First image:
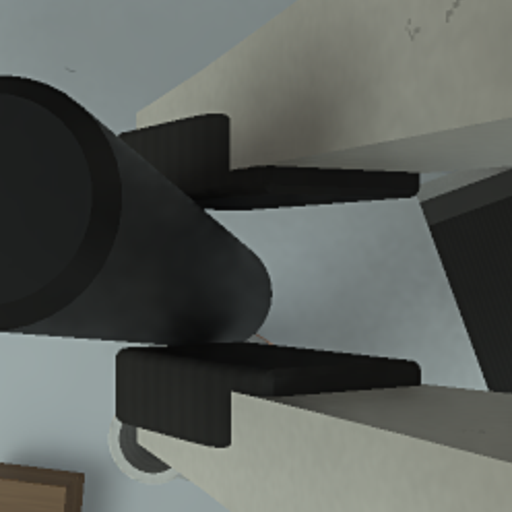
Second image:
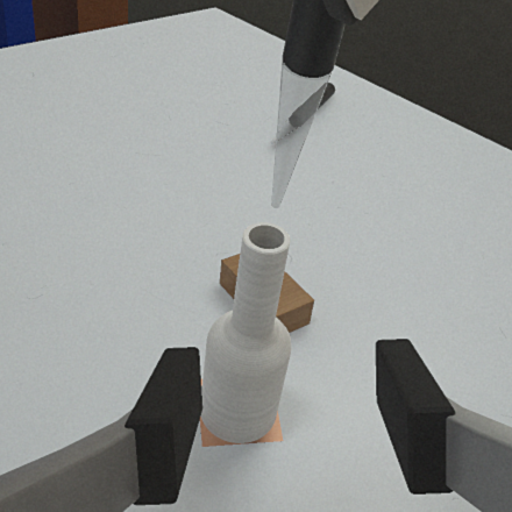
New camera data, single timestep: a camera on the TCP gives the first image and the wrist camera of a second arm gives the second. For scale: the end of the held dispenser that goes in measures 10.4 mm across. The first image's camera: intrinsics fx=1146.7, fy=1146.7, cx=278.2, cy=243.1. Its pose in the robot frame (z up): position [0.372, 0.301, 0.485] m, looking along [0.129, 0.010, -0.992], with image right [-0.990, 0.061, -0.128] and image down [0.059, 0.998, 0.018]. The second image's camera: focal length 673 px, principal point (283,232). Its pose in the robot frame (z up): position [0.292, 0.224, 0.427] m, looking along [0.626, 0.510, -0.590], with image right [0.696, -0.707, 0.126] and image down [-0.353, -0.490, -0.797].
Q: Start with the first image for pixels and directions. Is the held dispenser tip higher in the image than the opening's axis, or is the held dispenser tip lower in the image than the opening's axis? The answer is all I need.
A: higher
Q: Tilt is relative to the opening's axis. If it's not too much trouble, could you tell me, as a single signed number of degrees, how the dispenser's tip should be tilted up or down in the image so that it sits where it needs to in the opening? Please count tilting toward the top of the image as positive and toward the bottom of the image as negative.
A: +3°
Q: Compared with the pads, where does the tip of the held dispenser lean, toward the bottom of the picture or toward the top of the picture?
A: down
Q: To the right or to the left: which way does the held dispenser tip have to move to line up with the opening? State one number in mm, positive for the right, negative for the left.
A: -21.5
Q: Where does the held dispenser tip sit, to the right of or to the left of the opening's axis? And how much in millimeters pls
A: right, 21.5 mm
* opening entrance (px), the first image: (152,438)
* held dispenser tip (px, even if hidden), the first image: (259,311)
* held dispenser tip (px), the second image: (275,205)
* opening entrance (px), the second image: (266,236)
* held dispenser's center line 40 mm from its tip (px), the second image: (308,58)
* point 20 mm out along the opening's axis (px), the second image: (275,185)
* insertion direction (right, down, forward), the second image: [-0.14, 0.75, 0.65]
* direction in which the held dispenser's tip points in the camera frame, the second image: [-0.18, 0.72, 0.67]
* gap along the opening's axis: 36.6 mm
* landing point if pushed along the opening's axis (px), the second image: (258,308)
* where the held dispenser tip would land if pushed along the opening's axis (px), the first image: (283,307)
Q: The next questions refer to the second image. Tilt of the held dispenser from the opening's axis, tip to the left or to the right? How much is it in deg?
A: left, 2°
